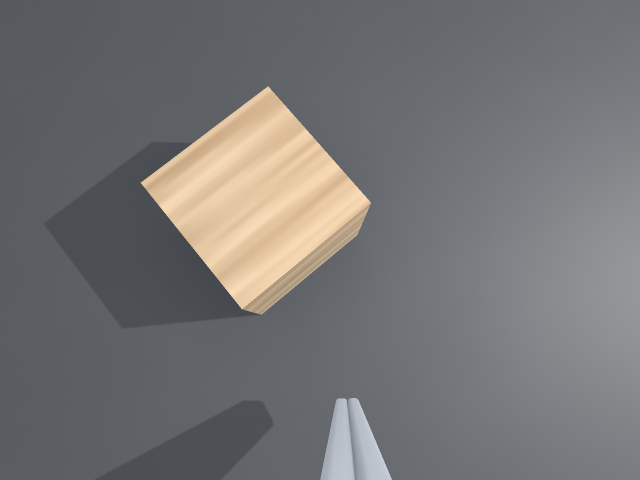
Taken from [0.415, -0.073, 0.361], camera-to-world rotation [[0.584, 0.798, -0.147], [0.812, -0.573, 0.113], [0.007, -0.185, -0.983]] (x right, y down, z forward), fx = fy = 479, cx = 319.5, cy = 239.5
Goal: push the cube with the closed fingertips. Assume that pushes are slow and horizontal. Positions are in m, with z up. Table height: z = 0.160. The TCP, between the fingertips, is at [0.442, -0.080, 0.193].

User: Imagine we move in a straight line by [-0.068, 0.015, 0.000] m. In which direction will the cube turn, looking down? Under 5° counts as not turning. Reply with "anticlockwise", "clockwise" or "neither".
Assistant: neither

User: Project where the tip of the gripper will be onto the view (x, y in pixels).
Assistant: [269, 223]

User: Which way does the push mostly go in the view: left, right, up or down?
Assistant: up

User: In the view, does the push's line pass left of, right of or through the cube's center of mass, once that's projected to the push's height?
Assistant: Through it

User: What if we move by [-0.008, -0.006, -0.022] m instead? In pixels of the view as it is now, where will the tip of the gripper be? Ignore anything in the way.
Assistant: [318, 392]

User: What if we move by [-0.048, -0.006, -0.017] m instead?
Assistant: [257, 307]

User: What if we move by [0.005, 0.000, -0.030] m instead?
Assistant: [349, 408]
